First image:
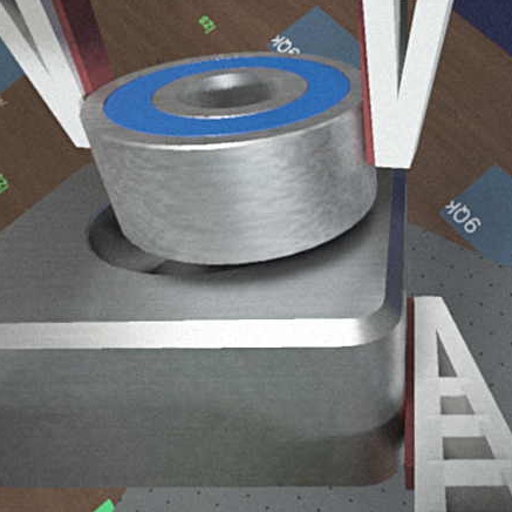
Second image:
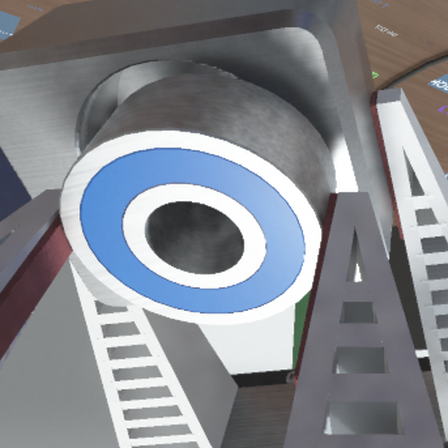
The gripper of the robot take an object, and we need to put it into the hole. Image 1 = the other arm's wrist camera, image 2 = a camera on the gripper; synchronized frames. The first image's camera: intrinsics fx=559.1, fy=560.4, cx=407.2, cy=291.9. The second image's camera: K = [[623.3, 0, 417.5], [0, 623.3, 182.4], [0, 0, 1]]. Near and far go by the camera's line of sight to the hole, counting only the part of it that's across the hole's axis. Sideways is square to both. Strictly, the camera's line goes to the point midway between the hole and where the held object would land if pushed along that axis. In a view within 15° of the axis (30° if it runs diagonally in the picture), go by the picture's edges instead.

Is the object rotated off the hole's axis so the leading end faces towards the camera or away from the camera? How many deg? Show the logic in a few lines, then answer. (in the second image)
If it were straight, the object would be seen about 38° from end-on
It's seen about 40° from end-on
Its tail end leans 40 - 38 = 2° away from the camera, so its leading end points towards the camera
Final answer: 2 degrees towards

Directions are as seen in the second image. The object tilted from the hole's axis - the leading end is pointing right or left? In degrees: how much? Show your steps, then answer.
Leading end at (222, 177)
10 mm back along its center line: (205, 215)
If it were straight, that would be at (204, 212)
The difference has a component of 2.8 px right
At about 6.75 px/mm, that's 2.8 / 6.75 = 0.4 mm
Its tail end leans asin(0.4 / 10) = 2° that way, so its leading end points left
Final answer: 2 degrees left

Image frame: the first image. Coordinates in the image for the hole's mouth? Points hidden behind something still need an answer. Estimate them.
(221, 207)

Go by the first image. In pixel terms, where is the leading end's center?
(252, 192)

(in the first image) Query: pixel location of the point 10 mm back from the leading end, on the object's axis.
(239, 129)

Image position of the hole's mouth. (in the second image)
(194, 167)

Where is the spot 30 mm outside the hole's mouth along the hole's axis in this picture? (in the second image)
(120, 290)

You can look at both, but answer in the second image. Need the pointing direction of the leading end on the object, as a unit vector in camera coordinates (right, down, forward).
[0.01, -0.60, 0.80]

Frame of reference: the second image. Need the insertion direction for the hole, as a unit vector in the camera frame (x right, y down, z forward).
[0.02, -0.55, 0.83]

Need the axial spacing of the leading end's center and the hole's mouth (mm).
2.8

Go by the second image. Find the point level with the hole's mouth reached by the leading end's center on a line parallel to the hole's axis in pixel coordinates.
(227, 168)

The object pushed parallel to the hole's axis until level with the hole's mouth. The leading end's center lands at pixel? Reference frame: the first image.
(255, 209)

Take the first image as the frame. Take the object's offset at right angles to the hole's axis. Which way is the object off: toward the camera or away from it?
Toward the camera, 2.7 mm.

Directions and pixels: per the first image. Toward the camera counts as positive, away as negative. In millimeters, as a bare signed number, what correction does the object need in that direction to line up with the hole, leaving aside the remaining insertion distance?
-2.7
